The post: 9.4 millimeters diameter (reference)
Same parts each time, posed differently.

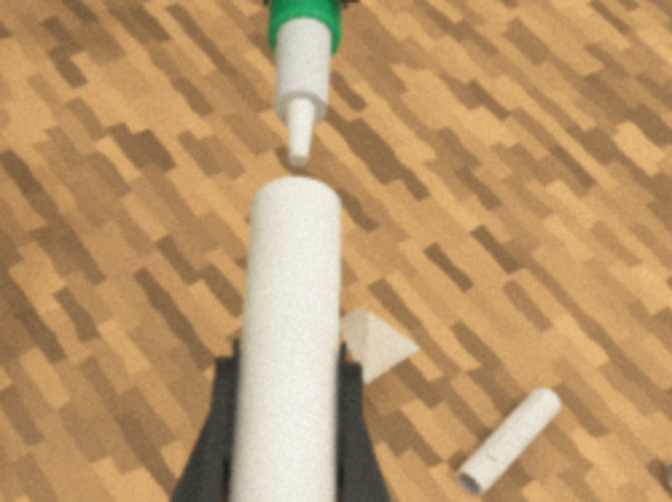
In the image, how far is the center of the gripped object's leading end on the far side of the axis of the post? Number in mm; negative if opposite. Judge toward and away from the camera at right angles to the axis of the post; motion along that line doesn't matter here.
0.0

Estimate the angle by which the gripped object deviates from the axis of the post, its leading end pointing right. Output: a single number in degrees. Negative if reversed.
0
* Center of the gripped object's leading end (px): x=296, y=206
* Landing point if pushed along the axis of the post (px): x=298, y=160

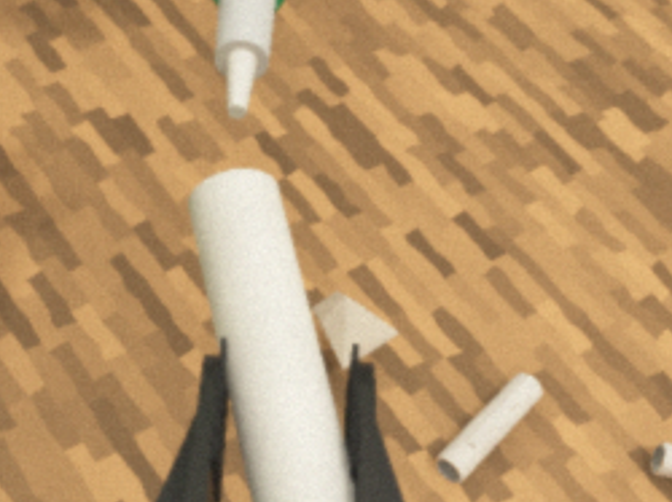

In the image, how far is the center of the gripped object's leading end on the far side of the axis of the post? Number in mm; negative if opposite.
5.0

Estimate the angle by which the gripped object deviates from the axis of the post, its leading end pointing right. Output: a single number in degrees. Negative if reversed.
-15
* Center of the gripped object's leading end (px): x=232, y=196
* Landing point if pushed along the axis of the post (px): x=238, y=135
